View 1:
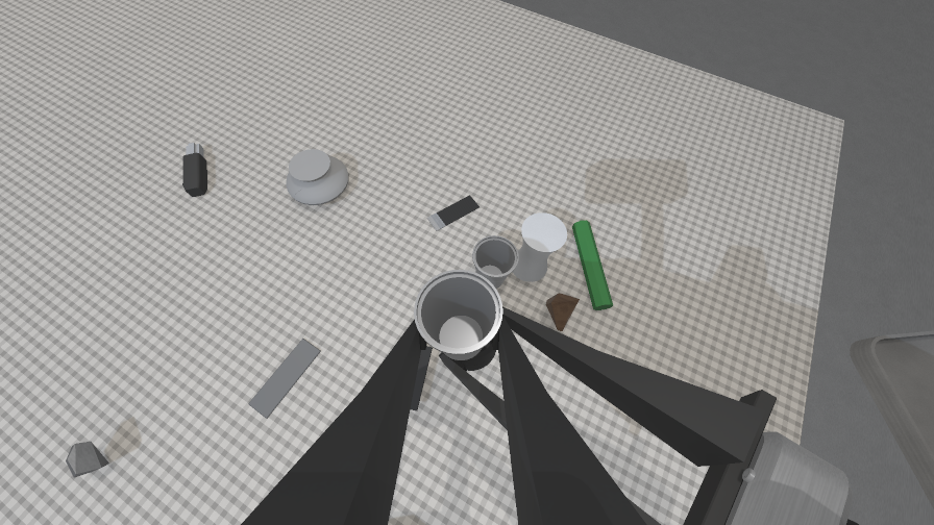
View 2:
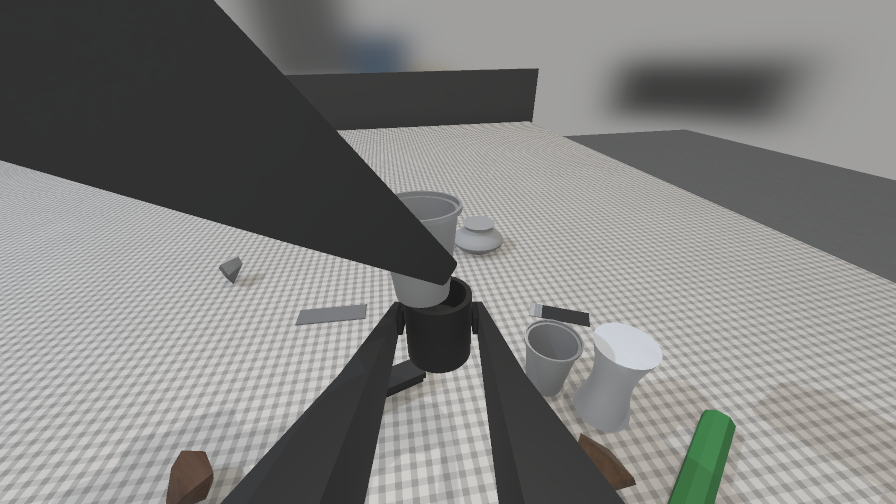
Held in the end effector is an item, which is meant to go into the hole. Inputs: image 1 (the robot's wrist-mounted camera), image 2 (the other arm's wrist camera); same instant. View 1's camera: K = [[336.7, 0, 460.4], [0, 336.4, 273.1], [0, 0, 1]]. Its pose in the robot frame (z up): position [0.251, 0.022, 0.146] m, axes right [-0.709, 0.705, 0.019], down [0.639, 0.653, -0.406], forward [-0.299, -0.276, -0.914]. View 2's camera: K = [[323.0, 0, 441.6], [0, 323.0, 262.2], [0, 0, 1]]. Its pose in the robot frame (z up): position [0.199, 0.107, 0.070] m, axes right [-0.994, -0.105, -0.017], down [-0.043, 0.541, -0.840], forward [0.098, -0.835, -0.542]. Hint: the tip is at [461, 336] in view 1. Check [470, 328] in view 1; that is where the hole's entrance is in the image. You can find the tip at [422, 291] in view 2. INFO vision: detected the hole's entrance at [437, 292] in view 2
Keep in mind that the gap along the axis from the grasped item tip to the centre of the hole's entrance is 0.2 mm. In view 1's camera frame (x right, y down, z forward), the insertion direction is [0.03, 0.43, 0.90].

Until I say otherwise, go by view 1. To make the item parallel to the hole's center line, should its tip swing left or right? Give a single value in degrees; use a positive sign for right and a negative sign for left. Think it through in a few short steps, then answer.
Tip at [461, 336]
30 mm back along its center line: [459, 317]
If it were straight, that would be at [459, 317]
The difference has a component of 0.0 px left
At about 2.44 px/mm, that's 0.0 / 2.44 = 0.0 mm
Its rear end leans asin(0.0 / 30) = 0° that way
Answer: 0
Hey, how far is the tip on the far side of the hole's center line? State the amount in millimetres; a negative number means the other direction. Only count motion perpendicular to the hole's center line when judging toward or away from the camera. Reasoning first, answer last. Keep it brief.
View 1: tip at [461, 336], hole at [470, 328]
View 2: tip at [422, 291], hole at [437, 292]
Let g be the gap along the axis, d the offset away from view 1's camera, and s the offset to the right in view 1
s ≈ -5.0 mm
In view 1 it looks -4.1 mm out along the axis: 0.28 g + 0.96 d + 0.05 s = -4.1
In view 2 it looks 0.9 mm out along the axis: 0.82 g + 0.36 d - 0.44 s = 0.9
Solving: g = 0.2 mm, d = -4.1 mm
Answer: -4.1
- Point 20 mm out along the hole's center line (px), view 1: [470, 315]
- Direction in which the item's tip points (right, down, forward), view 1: [0.03, 0.43, 0.90]
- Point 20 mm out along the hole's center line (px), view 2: [435, 252]
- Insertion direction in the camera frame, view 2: [0.02, 0.87, 0.50]
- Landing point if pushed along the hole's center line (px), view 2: [422, 291]
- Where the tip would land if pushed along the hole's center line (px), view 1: [461, 336]
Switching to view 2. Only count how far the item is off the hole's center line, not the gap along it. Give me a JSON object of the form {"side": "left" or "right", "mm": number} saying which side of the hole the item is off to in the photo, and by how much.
{"side": "left", "mm": 6.3}
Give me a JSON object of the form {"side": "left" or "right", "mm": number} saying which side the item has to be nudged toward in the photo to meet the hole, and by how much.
{"side": "right", "mm": 6.3}
